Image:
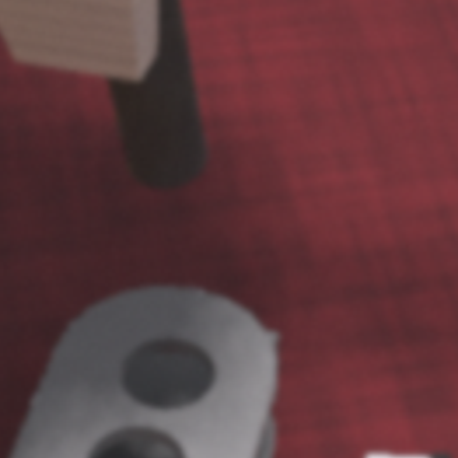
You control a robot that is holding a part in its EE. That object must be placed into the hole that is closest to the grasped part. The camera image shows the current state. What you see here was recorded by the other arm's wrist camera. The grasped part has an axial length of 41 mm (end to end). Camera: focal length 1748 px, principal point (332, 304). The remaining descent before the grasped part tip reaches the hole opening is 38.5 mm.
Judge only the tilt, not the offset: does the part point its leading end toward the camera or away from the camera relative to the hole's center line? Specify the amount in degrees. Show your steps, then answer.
Leading end at (167, 157)
10 mm back along its center line: (155, 102)
If it were straight, that would be at (165, 92)
The difference has a component of 8.3 px toward the camera
At about 5.56 px/mm, that's 8.3 / 5.56 = 1.5 mm
Its top leans asin(1.5 / 10) = 9° that way, so its leading end points away from the camera
So: Away, 9 deg
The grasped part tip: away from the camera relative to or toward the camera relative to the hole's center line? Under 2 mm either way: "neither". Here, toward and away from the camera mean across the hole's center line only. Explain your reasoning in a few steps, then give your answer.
Leading end at (167, 157), hole at (168, 373)
Gap along the axis ≈ 38.5 mm
Pushed straight in, it lands at (173, 368)
Its miss has a component of 4.4 px away from the camera
Scale that way ≈ 5.52 px/mm
Offset = 4.4 / 5.52 = 0.8 mm
So: neither
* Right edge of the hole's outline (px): (215, 371)
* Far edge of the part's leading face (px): (165, 126)
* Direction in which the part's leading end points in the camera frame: [0.05, 0.57, 0.82]
